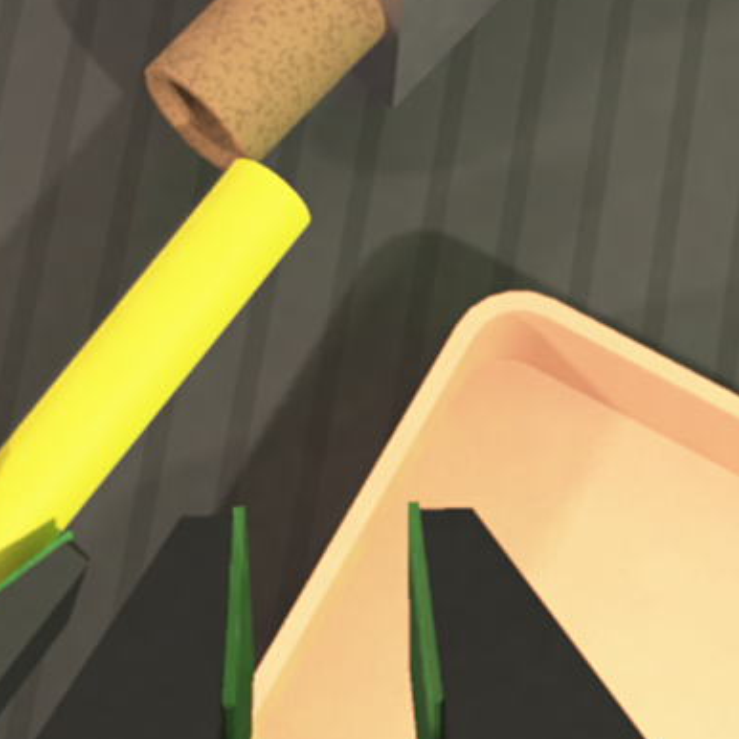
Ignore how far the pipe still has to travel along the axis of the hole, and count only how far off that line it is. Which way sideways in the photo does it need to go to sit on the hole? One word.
left

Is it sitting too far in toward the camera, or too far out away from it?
Too far in toward the camera

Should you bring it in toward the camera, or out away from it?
Out away from it

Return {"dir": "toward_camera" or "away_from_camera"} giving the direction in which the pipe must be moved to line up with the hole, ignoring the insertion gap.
{"dir": "away_from_camera"}

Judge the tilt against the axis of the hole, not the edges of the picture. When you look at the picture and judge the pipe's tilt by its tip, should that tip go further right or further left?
The tip should go further right.

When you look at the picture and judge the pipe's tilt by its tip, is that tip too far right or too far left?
The tip is too far left.
